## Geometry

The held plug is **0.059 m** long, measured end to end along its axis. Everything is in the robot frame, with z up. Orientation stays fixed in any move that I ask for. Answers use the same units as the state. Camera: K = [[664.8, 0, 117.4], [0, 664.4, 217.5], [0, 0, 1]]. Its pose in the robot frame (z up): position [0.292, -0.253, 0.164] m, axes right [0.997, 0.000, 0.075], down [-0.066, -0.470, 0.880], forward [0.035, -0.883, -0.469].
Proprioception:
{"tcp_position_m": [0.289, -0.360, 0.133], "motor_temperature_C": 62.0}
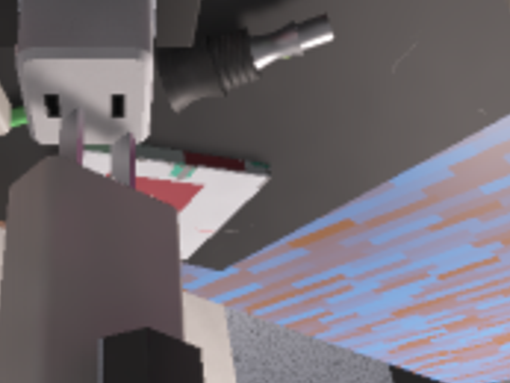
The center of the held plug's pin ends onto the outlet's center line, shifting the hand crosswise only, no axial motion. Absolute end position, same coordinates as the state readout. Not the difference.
[0.287, -0.354, 0.133]
